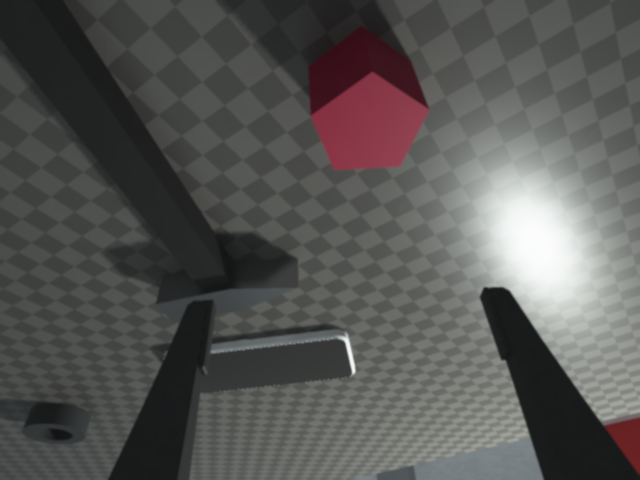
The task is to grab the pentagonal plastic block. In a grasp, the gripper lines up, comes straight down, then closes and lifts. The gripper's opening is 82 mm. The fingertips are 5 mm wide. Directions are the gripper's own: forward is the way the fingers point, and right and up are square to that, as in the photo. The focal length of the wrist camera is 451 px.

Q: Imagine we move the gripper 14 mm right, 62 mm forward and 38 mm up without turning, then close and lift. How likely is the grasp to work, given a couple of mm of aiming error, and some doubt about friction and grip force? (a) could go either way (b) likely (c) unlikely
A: c

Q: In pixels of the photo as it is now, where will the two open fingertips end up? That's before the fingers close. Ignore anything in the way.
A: (255, 83) and (497, 74)

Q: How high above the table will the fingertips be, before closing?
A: 36 mm
